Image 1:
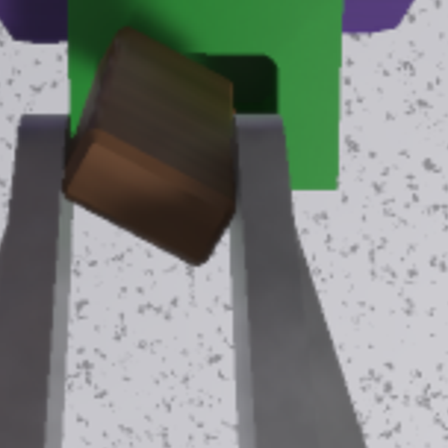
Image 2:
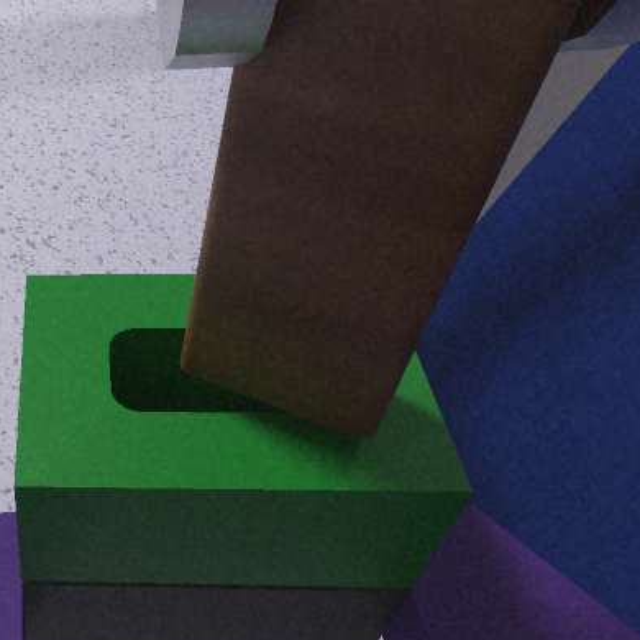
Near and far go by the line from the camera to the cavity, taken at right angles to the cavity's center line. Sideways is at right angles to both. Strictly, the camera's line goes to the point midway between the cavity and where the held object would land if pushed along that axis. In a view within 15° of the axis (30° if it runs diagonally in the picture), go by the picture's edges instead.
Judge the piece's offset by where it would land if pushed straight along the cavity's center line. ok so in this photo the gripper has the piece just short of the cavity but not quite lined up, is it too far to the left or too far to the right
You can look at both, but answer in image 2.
too far to the right
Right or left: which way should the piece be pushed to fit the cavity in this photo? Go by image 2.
It should be pushed to the left.
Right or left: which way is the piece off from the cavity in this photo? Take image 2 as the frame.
It's off to the right.
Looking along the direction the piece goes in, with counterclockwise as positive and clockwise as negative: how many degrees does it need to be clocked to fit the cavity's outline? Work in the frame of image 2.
28°
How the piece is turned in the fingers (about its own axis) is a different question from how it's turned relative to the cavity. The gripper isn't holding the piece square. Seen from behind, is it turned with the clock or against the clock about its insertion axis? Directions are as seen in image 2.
It's turned with the clock.
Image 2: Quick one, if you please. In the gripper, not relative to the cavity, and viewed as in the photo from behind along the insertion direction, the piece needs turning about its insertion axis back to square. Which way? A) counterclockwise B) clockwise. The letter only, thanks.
A
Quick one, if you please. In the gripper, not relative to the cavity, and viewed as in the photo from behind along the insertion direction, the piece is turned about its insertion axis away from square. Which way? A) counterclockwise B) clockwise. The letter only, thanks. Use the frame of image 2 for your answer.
B
